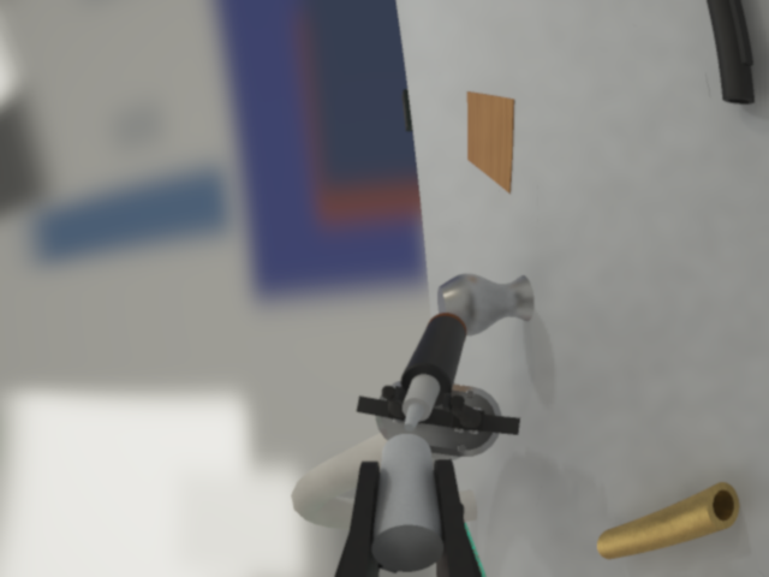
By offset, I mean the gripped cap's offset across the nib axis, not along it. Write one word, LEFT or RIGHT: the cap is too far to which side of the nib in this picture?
RIGHT
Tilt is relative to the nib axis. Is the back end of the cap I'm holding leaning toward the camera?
Yes.
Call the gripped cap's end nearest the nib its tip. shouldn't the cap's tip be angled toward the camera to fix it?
yes
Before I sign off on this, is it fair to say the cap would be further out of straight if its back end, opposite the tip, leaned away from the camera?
No
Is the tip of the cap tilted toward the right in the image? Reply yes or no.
no
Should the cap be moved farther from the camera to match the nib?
No
